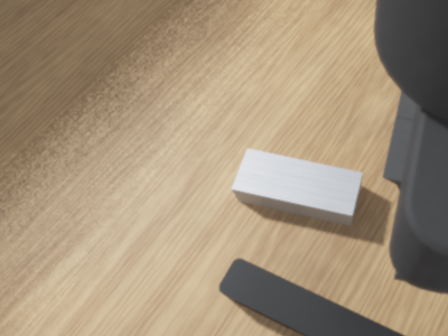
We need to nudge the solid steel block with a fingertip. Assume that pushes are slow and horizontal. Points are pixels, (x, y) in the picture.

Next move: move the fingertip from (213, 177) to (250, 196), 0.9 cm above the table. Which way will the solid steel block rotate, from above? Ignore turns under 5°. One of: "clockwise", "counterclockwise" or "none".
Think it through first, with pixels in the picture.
In the picture, it goes mostly right.
The center of mass is at (299, 187).
The push's line passes below the center of mass.
Pushing right, below the center of mass, turns it counterclockwise.
Answer: counterclockwise
